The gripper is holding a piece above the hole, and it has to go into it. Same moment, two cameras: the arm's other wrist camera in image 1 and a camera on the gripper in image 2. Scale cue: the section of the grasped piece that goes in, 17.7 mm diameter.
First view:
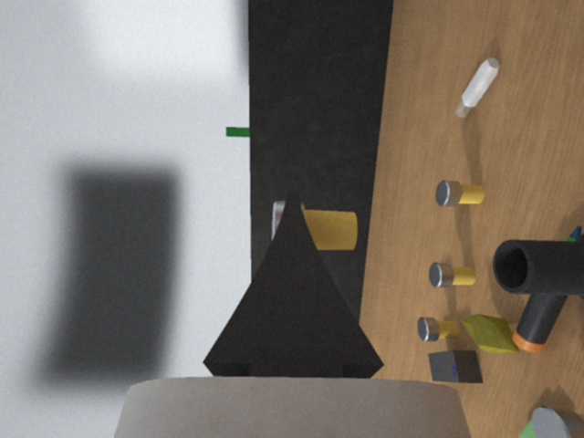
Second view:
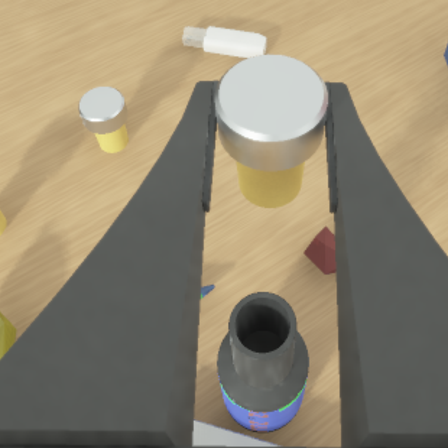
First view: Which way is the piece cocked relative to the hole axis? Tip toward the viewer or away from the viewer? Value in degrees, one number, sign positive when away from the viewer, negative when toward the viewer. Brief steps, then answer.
If it were straight, the piece would be seen about 78° from end-on
It's seen about 78° from end-on
Its back end leans 78 - 78 = 0°
=> 0
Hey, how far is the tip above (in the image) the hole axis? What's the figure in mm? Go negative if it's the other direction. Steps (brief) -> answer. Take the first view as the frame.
Tip at (353, 230), hole at (510, 266)
Gap along the axis ≈ 66.4 mm
Pushed straight in, it lands at (498, 234)
Its miss has a component of 31.4 px toward the top of the picture
Scale that way ≈ 2.27 px/mm
Offset = 31.4 / 2.27 = 13.8 mm
=> +13.8
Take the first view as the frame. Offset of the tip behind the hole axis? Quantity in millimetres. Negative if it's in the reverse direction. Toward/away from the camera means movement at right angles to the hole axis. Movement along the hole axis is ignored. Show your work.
The first view: tip at (353, 230), hole at (510, 266)
The second view: tip at (270, 180), hole at (262, 324)
Let g be the gap along the axis, d the offset away from the first view's camera, and s the offset downward in the first view
s ≈ -13.8 mm
In the first view it looks 57.0 mm out along the axis: 0.8 g + 0.6 d + 0.03 s = 57.0
In the second view it looks 2.4 mm across the axis (right is positive): -0.8 d - 0.6 s = 2.4
Solving: g = 66.3 mm, d = 7.3 mm
=> +7.3
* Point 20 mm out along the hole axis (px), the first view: (464, 265)
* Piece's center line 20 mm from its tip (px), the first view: (308, 229)
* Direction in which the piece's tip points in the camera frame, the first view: [1.00, 0.03, 0.02]
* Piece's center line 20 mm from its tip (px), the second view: (270, 135)
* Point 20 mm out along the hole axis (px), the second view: (262, 302)
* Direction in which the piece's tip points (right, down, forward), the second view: [-0.01, 0.62, 0.79]
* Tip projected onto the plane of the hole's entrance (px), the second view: (269, 280)
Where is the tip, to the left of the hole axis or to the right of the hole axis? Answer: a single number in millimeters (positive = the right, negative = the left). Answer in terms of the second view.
+2.1
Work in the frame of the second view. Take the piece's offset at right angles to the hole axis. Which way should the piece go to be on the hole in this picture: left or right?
left
